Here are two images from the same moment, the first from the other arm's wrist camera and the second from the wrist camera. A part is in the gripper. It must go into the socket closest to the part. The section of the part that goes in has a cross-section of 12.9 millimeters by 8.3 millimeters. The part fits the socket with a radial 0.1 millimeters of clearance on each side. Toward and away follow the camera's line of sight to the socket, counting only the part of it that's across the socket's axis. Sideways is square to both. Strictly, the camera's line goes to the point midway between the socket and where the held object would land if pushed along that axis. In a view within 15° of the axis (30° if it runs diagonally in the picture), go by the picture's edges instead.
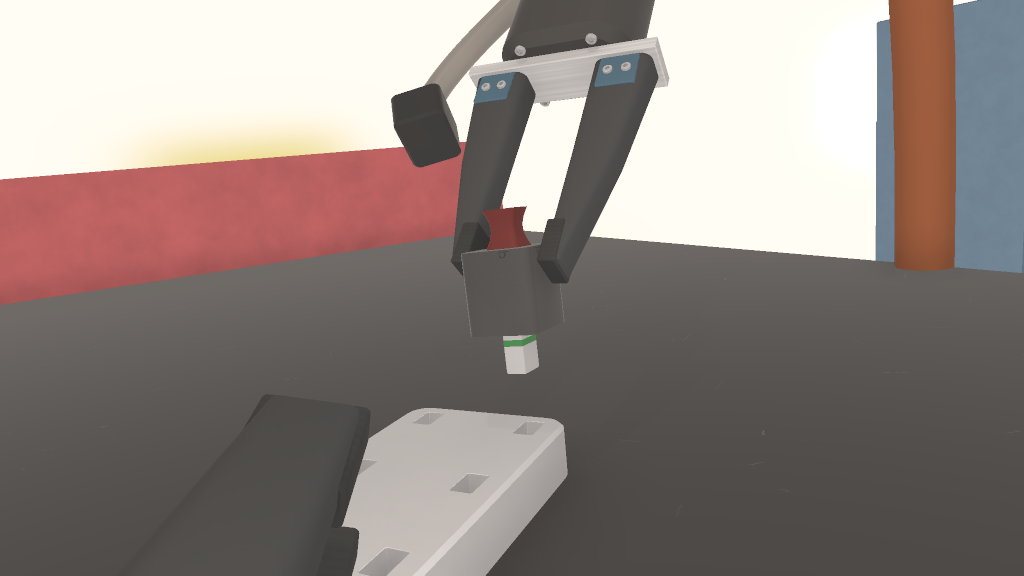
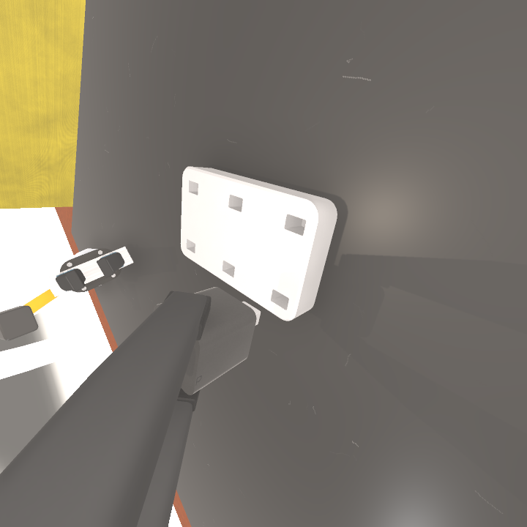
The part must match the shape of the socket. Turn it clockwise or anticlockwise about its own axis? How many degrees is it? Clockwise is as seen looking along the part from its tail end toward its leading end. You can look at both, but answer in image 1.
Anticlockwise, 1 degree
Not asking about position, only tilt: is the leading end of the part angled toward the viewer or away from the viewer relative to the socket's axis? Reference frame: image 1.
Toward
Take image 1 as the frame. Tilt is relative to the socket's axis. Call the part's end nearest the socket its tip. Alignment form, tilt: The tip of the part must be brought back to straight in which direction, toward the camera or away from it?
The tip must be brought back 5° away from the camera.
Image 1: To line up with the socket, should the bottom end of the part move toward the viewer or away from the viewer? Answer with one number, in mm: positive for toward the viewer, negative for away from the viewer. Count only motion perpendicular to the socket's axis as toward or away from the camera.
-0.1
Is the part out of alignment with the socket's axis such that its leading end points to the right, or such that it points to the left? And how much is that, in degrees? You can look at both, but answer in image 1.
Right, 1 degree
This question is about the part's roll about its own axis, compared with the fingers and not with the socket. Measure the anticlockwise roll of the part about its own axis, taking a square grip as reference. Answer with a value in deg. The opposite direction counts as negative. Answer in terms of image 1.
0
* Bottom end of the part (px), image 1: (523, 370)
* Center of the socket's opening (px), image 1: (528, 427)
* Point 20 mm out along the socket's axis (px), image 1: (524, 379)
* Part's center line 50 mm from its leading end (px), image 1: (508, 243)
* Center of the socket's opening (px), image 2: (279, 299)
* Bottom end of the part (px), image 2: (251, 312)
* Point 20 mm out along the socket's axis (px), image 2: (256, 310)
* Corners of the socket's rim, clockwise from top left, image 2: (272, 288), (288, 298), (286, 310), (270, 300)
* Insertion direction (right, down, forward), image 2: [0.68, -0.20, 0.70]
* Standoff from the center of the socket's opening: 24.0 mm
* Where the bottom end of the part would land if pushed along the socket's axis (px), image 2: (279, 299)
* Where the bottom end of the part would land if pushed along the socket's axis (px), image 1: (528, 427)
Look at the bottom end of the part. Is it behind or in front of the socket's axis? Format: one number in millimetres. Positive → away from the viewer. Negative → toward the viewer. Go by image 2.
0.1
